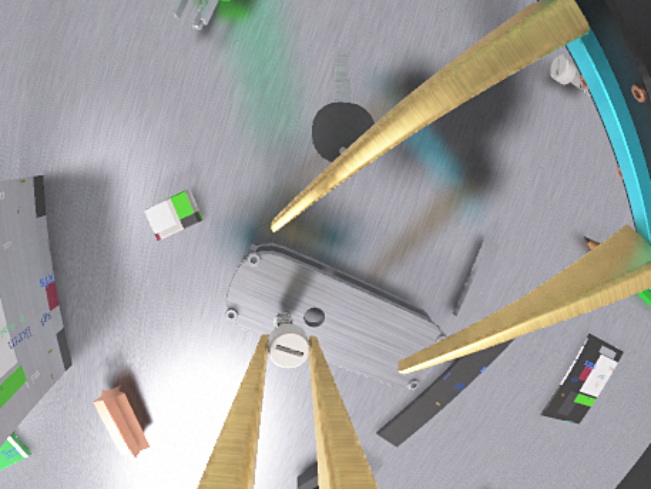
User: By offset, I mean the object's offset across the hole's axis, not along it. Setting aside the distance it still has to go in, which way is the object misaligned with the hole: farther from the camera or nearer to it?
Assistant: Nearer
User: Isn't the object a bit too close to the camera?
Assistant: Yes
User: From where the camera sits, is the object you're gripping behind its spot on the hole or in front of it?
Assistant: In front
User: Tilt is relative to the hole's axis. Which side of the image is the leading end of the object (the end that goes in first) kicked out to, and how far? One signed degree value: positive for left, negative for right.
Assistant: 6.1°
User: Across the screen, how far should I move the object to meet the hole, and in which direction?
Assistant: 13.5 mm to the right
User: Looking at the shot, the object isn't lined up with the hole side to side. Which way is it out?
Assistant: Left
